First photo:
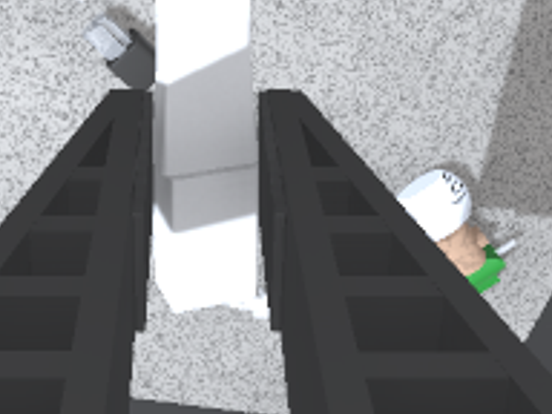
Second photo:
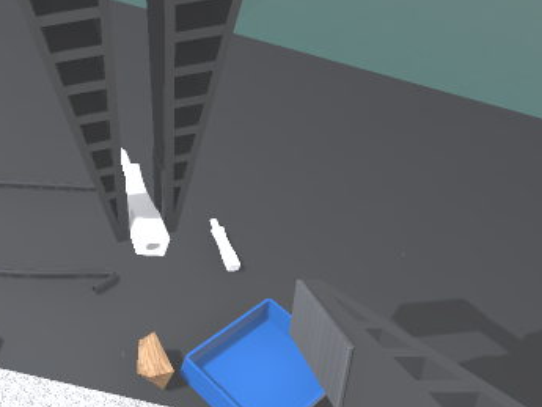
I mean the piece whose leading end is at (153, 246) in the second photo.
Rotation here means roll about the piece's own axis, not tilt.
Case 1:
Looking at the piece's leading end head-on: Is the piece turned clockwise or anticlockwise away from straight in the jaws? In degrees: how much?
18 degrees clockwise
